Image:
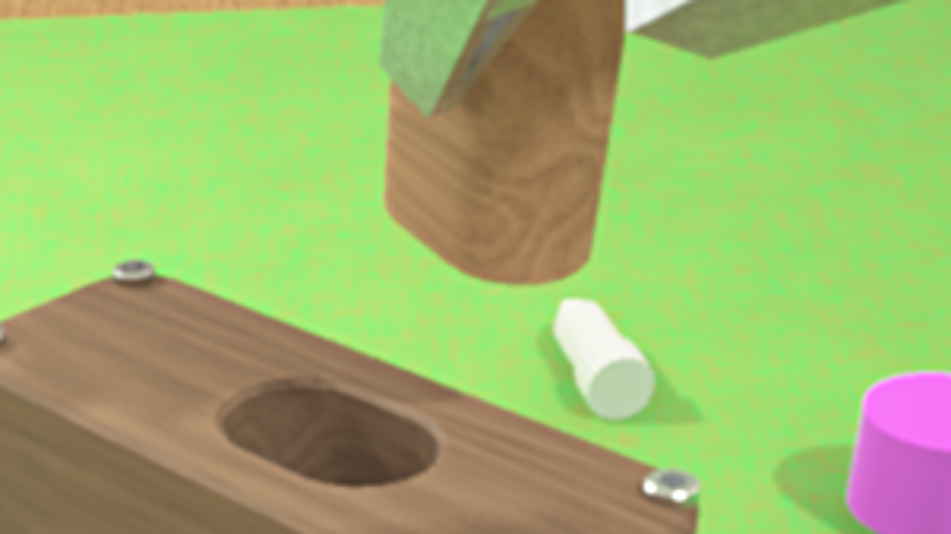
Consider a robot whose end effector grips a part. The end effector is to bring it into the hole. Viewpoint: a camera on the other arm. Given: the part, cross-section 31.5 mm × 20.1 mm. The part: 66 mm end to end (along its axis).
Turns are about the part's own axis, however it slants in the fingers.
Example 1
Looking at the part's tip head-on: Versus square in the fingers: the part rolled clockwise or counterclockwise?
counterclockwise
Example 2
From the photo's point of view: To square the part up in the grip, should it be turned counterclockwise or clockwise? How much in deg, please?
counterclockwise, 15°
